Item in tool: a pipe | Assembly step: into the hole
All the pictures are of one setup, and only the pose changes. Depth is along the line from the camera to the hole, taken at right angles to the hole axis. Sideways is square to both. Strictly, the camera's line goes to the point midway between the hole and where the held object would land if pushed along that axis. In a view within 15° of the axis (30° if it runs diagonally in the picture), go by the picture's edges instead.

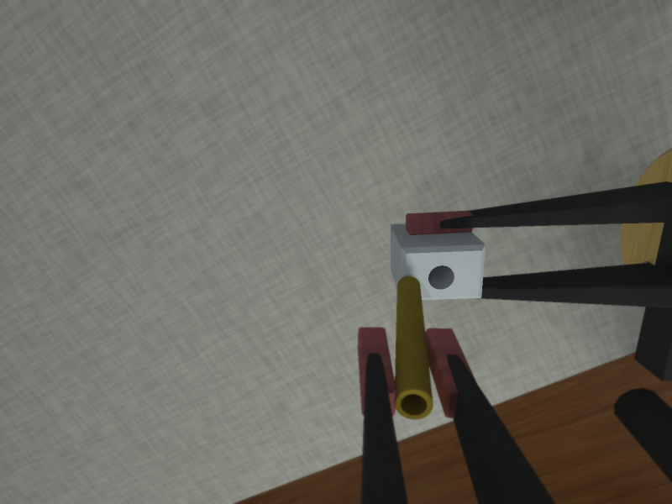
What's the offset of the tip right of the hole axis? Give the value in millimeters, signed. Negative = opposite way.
-11.3
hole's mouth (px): (441, 277)

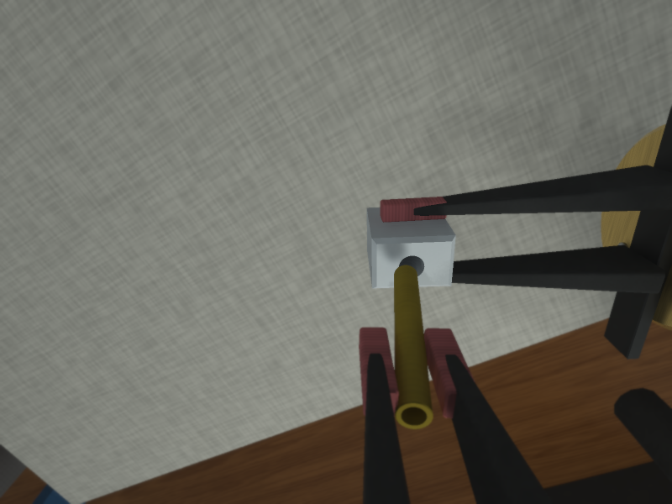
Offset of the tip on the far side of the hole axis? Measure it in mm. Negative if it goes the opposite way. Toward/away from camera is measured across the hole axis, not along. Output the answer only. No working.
-1.2
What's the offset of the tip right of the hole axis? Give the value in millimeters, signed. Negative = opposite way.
-2.8
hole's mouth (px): (411, 267)

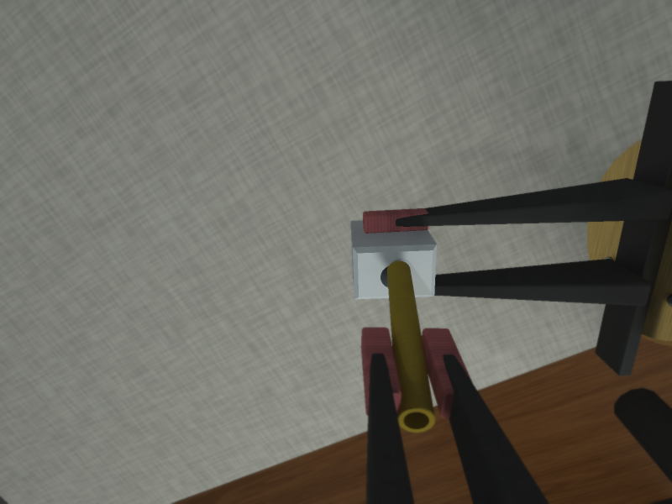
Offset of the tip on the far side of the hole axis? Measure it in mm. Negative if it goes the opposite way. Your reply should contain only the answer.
-3.5
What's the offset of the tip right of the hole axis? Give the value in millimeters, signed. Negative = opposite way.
2.4
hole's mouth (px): (393, 276)

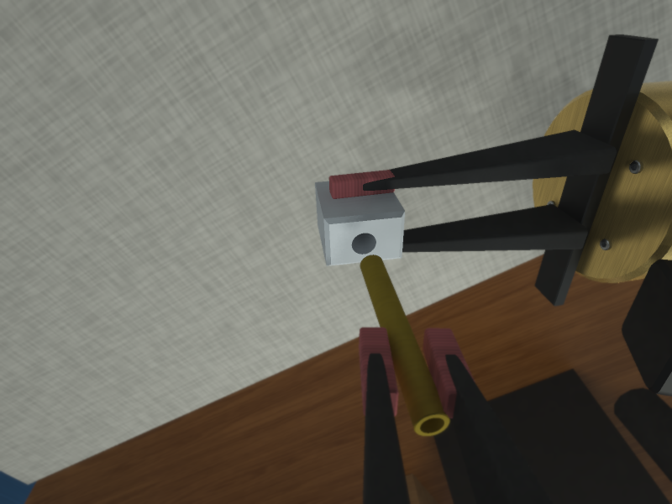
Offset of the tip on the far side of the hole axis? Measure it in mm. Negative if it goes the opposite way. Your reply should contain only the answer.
-0.1
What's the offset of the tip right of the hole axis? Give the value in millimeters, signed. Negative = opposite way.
-0.1
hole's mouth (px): (364, 243)

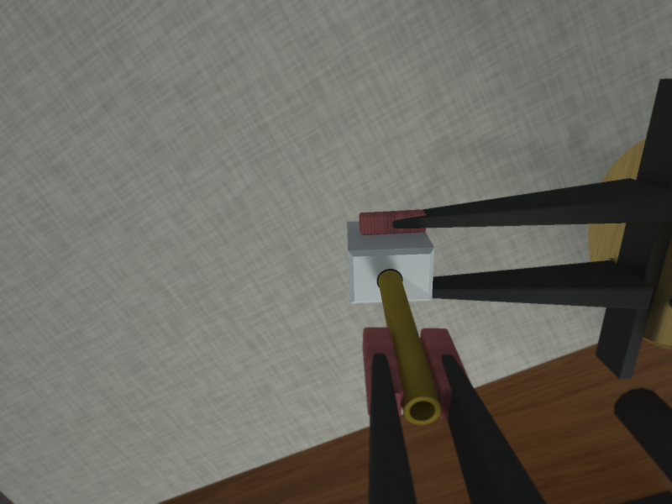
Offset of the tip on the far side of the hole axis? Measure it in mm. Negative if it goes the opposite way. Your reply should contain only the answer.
0.0
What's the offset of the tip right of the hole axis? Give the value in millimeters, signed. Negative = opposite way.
0.0
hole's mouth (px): (389, 280)

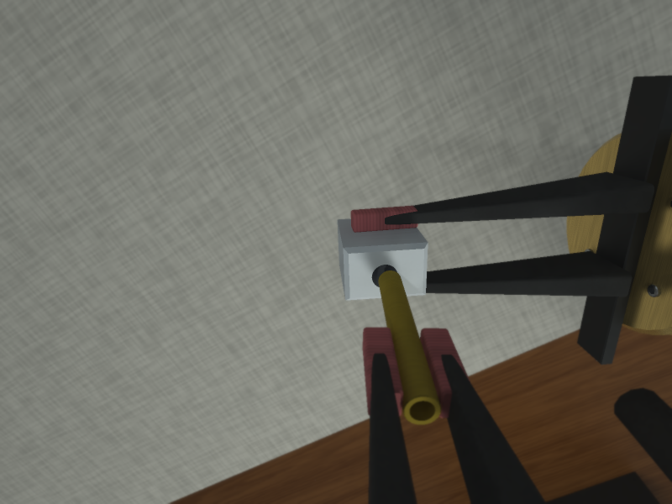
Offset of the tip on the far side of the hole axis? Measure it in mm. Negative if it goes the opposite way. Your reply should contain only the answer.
1.4
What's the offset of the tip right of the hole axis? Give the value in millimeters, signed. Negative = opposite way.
1.0
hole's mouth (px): (384, 276)

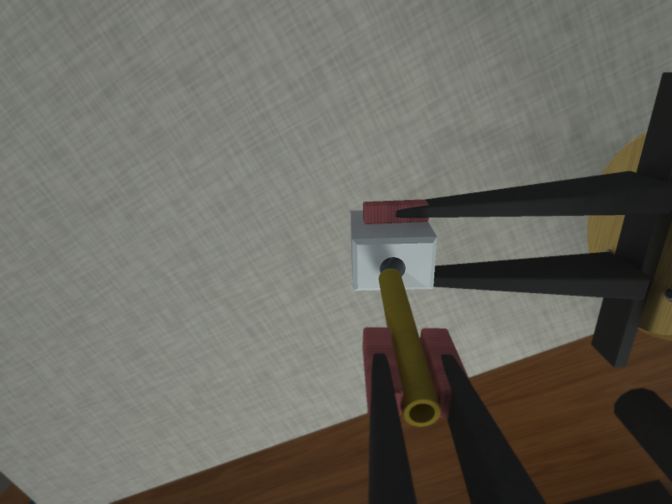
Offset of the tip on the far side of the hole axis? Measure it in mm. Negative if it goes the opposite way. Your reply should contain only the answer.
1.2
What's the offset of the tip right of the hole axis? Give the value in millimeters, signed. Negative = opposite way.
-1.7
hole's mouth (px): (392, 268)

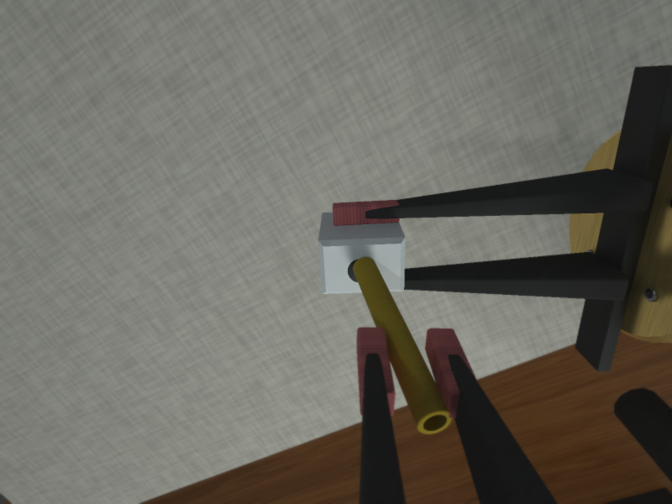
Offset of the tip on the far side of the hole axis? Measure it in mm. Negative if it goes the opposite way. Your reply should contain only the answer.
-1.9
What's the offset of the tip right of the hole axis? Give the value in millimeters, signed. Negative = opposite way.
1.3
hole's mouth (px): (360, 271)
